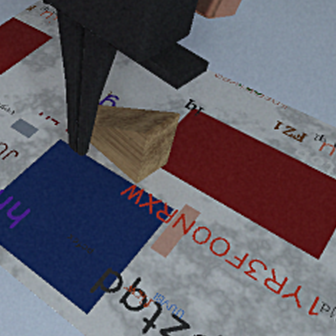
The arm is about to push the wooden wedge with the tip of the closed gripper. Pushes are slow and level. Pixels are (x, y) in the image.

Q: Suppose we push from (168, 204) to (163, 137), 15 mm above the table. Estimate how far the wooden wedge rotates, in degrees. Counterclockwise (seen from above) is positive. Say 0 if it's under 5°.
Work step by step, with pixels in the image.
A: In the image, it goes mostly up.
The center of mass is at (129, 136).
The push's line passes right of the center of mass.
Pushing up, right of the center of mass, turns it counterclockwise.
Answer: 26
